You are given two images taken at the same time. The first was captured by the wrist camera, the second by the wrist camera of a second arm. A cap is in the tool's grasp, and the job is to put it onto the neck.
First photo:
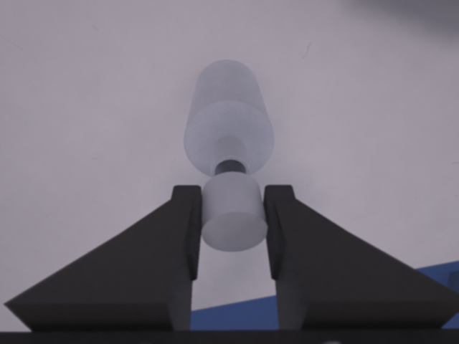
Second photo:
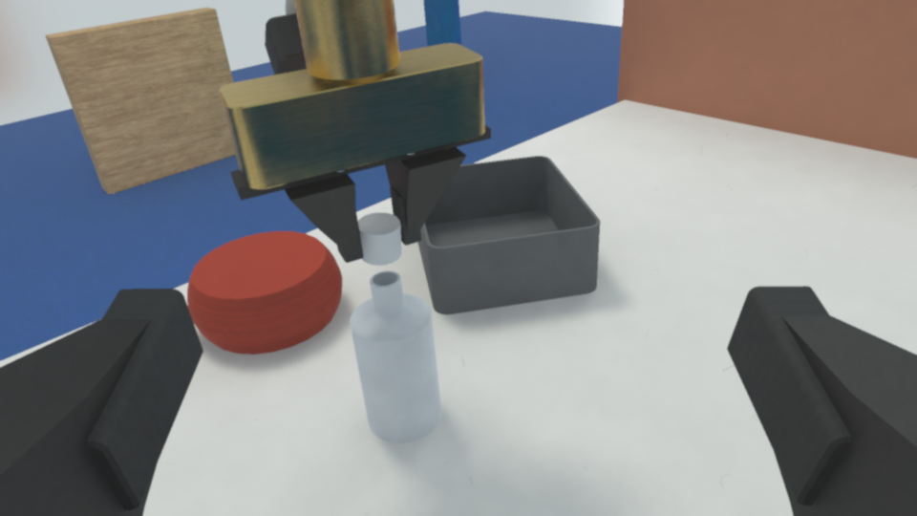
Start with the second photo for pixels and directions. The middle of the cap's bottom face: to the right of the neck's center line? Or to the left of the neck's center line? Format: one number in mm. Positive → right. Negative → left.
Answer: 0
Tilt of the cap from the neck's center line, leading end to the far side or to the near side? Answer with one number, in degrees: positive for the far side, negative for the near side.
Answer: 5.3
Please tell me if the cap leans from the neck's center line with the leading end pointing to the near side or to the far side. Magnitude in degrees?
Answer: 5.3° to the far side
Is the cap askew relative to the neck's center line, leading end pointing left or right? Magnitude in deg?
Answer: 3.7° left
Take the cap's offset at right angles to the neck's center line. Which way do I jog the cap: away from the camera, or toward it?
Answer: toward
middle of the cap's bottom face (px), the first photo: (231, 192)
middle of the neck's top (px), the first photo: (230, 173)
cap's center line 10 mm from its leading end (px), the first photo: (233, 213)
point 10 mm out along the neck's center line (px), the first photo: (231, 187)
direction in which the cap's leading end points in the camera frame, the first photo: [-0.06, -0.66, 0.75]
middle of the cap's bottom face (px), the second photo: (380, 253)
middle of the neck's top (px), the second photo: (385, 278)
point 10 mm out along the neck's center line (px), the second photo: (382, 262)
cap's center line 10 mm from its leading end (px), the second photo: (379, 237)
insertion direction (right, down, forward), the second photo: [0.06, 0.86, 0.50]
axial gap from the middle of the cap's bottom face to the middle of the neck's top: 15 mm
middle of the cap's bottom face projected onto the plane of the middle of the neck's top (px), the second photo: (384, 277)
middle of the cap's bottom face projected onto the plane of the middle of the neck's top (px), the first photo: (230, 170)
